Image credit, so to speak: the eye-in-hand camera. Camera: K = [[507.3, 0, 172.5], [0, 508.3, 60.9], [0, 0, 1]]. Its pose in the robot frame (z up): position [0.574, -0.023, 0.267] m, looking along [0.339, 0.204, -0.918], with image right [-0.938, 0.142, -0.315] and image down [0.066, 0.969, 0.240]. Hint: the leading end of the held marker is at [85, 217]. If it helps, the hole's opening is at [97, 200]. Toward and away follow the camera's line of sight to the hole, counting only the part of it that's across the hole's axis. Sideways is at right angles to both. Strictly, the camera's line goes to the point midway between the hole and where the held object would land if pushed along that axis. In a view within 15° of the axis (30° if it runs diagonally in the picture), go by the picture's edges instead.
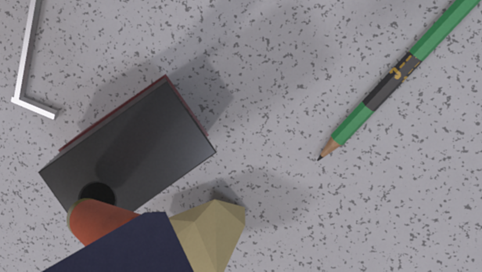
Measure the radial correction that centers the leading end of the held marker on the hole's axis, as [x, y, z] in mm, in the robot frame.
[-1.6, 0.1, -0.6]
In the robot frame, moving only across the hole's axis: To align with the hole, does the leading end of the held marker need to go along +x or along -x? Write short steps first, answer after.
Move right ≈ 1.5 mm, along [-0.82, 0.54, -0.21]
Move to the far side ≈ -0.8 mm, along [0.44, 0.82, 0.36]
x: 1.5 × -0.82 + -0.8 × 0.44 = -1.6 mm
So: -x
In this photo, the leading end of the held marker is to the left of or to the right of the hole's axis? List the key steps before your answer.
Leading end at [85, 217], hole at [97, 200]
Gap along the axis ≈ 25.9 mm
Pushed straight in, it lands at [93, 200]
Its miss has a component of 3.3 px left
Scale that way ≈ 2.16 px/mm
Offset = 3.3 / 2.16 = 1.5 mm
So: left
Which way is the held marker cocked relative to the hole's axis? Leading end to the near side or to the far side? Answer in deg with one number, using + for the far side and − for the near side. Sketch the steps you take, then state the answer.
Leading end at [85, 217]
50 mm back along its center line: [106, 230]
If it were straight, that would be at [62, 267]
The difference has a component of 47.5 px to the near side
At about 3.18 px/mm, that's 47.5 / 3.18 = 14.9 mm
Its tail end leans asin(14.9 / 50) = 17° that way, so its leading end points to the far side
So: 17
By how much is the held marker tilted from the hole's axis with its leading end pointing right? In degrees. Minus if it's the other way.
-9
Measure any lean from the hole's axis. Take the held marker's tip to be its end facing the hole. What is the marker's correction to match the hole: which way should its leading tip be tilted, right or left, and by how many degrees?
Right, 9 degrees
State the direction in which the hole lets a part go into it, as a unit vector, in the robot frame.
[0.37, 0.20, -0.91]
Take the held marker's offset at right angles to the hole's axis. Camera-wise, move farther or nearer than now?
Nearer
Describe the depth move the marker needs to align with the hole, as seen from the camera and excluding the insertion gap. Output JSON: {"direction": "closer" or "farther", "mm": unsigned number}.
{"direction": "closer", "mm": 0.8}
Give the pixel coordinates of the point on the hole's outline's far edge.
[90, 216]
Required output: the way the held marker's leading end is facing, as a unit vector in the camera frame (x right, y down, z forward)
[-0.30, 0.21, 0.93]
